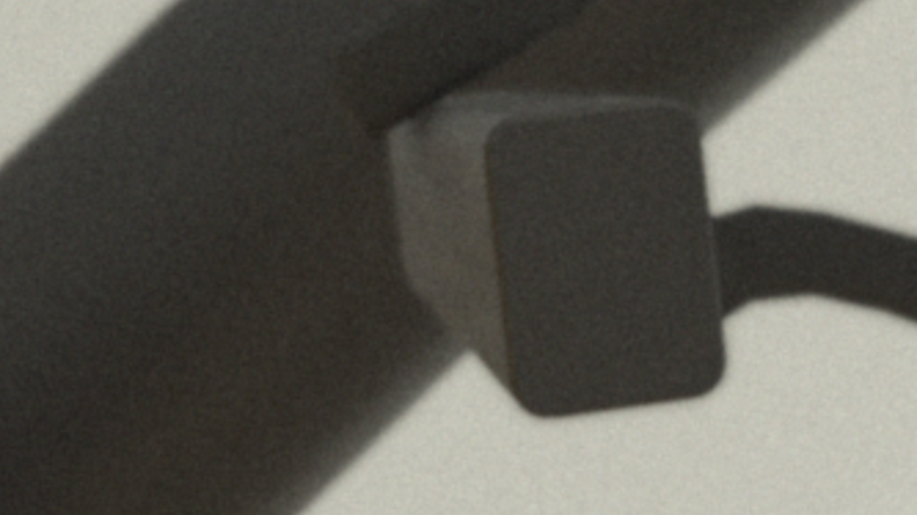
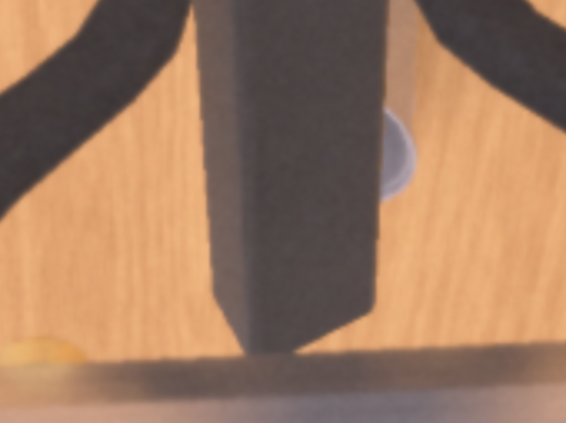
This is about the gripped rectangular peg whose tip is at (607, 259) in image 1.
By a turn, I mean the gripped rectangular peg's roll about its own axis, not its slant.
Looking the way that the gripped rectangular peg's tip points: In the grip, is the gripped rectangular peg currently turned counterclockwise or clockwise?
counterclockwise
